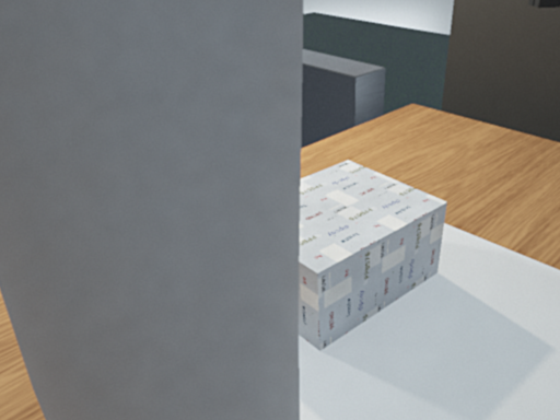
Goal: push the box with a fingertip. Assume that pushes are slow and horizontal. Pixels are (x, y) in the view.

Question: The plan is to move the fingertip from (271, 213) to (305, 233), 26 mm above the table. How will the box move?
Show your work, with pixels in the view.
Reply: In the view, it goes mostly right.
The center of mass is at (335, 243). Projected to the push's height, it's at (335, 250).
The push's line passes through the center of mass.
Pushing right, through the center of mass, slides it with almost no turn.
Answer: It slides along with almost no turn.
